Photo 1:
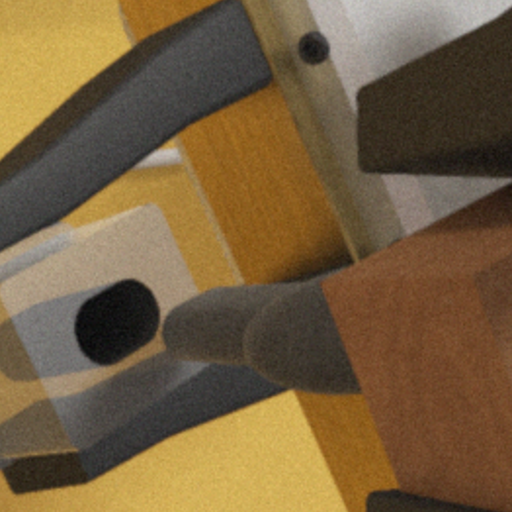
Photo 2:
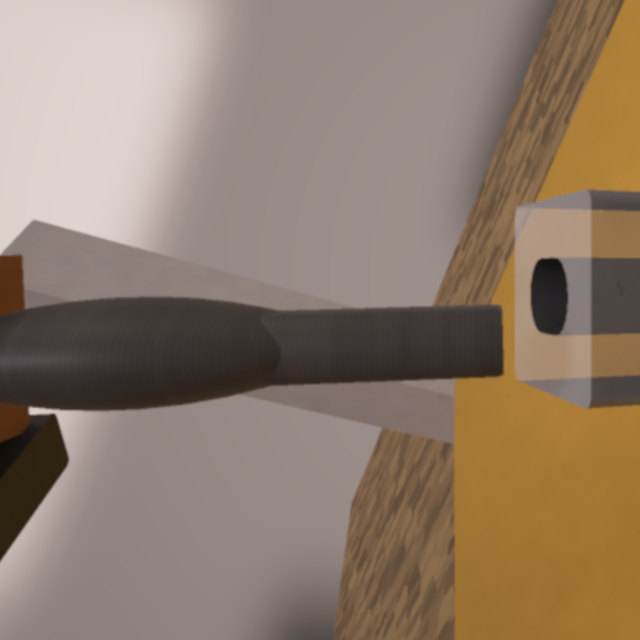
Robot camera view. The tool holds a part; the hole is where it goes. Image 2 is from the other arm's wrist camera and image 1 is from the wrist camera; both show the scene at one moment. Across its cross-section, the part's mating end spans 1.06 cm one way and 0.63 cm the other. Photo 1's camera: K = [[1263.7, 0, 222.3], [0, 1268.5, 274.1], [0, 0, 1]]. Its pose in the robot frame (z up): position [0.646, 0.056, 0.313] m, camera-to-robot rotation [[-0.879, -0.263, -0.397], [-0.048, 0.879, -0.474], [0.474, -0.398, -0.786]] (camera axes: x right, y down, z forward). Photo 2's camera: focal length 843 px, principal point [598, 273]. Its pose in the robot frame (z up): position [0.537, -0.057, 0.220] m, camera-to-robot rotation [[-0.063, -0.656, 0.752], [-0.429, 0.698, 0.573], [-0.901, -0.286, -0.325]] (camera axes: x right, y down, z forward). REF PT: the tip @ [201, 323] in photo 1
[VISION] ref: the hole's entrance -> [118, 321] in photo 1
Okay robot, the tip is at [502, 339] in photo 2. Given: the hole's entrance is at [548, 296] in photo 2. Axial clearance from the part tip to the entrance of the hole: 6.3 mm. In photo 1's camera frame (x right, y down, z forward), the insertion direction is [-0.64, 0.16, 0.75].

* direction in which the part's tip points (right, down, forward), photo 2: [0.99, -0.02, 0.12]
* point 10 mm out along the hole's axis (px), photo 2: [449, 297]
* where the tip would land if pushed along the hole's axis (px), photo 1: [167, 330]
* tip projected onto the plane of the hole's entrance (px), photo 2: [566, 337]

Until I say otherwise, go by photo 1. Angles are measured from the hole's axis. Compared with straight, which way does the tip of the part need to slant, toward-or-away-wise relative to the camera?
Toward the camera

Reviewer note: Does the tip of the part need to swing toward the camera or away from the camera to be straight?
The tip needs to swing 14° toward the camera.

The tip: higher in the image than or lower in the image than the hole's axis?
lower
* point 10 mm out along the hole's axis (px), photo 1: [174, 308]
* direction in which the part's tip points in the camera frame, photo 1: [-0.46, 0.03, 0.89]
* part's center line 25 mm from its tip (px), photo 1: [324, 324]

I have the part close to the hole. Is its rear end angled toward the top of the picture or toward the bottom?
Bottom

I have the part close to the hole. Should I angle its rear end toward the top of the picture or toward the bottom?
Top

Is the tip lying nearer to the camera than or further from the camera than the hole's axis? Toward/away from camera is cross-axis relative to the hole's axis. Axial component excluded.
further
